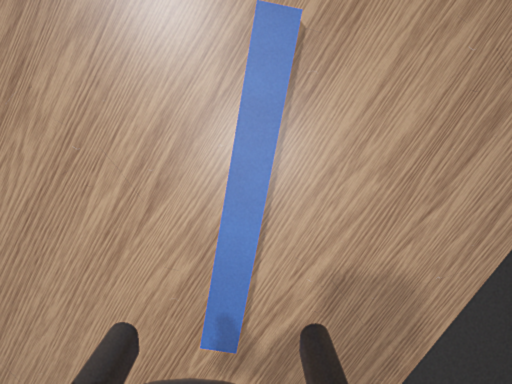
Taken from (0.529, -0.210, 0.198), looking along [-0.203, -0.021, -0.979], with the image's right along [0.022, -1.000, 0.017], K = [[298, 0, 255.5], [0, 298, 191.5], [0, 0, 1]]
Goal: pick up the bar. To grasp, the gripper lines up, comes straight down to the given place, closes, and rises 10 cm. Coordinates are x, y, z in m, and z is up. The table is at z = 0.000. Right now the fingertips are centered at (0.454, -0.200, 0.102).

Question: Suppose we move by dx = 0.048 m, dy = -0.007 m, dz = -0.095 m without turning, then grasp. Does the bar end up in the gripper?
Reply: Yes.

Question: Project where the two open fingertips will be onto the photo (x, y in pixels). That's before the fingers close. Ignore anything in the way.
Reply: (200, 172) and (290, 174)

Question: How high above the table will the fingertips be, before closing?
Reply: 0.007 m

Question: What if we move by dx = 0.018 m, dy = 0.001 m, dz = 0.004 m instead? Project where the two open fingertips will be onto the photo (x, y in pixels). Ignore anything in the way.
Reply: (131, 299) and (301, 301)

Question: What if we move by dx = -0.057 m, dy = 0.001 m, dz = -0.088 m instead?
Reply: (190, 324) and (273, 324)

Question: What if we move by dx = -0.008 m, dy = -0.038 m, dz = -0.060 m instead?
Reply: (246, 279) and (347, 280)

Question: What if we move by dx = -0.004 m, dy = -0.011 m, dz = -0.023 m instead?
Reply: (184, 310) and (313, 311)

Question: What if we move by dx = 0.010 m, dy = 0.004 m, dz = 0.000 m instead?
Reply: (127, 314) and (289, 315)

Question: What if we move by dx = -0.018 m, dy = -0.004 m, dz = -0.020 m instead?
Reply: (167, 344) and (297, 345)

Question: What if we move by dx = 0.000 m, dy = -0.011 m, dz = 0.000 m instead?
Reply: (172, 339) and (329, 340)
